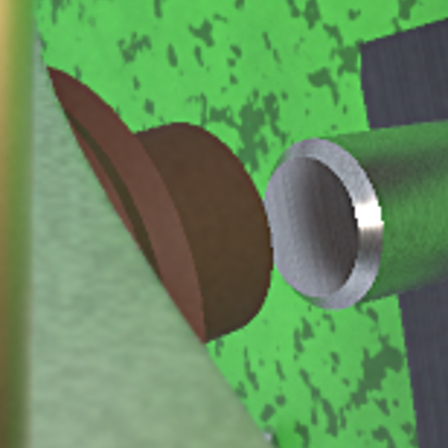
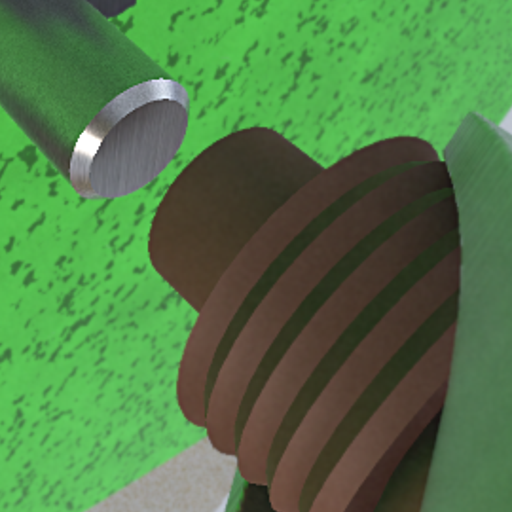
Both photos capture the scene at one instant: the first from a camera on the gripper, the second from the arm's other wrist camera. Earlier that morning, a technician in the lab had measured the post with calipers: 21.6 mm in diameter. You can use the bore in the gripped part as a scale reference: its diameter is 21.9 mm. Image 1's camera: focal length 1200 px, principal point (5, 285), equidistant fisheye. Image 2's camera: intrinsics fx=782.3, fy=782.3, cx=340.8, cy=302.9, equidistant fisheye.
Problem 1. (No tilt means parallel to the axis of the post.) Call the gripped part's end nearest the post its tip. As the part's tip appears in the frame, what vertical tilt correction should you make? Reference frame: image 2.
Tip tilted up
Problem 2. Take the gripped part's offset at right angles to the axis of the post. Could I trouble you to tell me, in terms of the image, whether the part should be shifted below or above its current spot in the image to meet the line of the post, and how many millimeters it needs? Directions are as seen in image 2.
Below, 2 mm
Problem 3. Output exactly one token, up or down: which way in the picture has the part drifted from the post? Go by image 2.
up
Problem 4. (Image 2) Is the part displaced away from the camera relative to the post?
Yes
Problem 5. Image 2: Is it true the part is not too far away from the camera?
No
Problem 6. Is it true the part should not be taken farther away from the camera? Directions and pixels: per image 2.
Yes
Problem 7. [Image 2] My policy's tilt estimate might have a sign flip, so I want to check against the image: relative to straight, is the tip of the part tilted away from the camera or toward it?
The tip is tilted away from the camera.
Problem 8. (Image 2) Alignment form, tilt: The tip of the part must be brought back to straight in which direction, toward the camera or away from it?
The tip must be brought back 6° toward the camera.
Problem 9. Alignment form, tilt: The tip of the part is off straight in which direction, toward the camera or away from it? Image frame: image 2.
The tip is off straight by 6° away from the camera.
